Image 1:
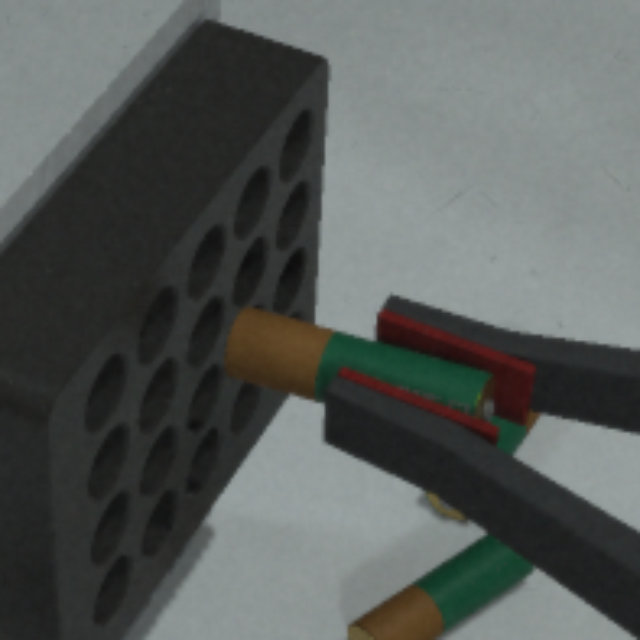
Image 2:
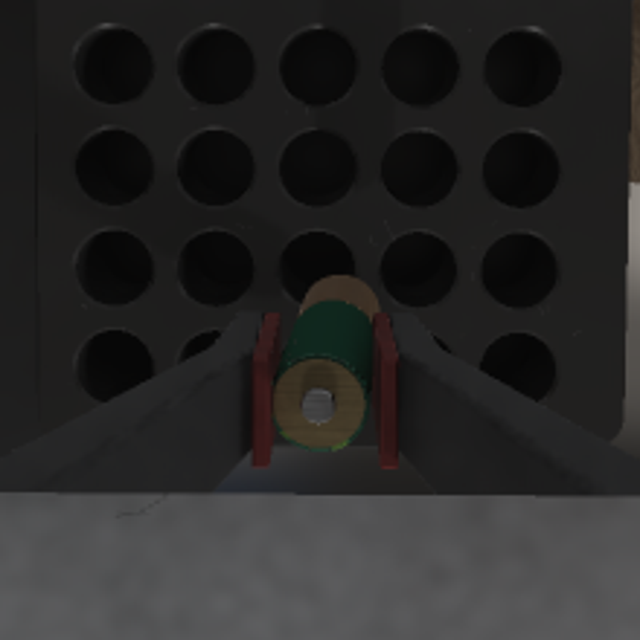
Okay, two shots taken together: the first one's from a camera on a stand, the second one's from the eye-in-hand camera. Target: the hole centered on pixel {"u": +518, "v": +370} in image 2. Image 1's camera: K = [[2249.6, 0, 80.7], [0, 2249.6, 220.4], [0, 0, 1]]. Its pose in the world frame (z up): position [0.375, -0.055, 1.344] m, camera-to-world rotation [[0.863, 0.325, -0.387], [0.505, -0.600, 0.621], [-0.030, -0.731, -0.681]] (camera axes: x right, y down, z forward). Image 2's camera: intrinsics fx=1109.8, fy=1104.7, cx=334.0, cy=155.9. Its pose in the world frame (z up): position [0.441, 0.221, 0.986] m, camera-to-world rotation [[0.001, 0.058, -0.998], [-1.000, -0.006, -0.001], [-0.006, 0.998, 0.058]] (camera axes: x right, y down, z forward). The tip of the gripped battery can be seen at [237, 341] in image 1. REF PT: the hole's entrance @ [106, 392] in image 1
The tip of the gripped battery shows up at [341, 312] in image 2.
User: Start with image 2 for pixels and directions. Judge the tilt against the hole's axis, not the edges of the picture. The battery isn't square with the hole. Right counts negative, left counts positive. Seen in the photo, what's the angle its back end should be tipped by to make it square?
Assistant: -4°
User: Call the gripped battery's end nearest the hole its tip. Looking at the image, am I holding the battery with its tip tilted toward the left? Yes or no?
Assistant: No
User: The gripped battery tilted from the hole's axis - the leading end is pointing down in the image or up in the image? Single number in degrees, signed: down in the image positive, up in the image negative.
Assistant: -3
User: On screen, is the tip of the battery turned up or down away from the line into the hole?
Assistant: up
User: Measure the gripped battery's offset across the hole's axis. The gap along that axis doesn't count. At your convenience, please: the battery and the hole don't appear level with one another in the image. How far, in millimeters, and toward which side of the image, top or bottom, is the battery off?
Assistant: Toward the top, 13 mm
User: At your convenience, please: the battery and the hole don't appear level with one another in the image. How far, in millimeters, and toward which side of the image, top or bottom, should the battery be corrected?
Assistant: Toward the bottom, 13 mm
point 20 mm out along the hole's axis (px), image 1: [203, 431]
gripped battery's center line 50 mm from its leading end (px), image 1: [483, 410]
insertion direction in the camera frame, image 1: [-0.86, -0.33, 0.39]
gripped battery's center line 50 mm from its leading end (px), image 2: [318, 403]
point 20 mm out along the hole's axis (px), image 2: [537, 399]
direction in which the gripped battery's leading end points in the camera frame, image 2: [0.07, -0.12, 0.99]
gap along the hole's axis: 9 mm
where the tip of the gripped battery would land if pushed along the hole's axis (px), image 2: [340, 302]
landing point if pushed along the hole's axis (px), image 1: [195, 324]
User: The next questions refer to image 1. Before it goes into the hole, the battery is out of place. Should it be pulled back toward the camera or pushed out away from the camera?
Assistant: Pulled back
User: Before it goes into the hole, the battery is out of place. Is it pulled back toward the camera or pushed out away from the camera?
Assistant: Pushed out
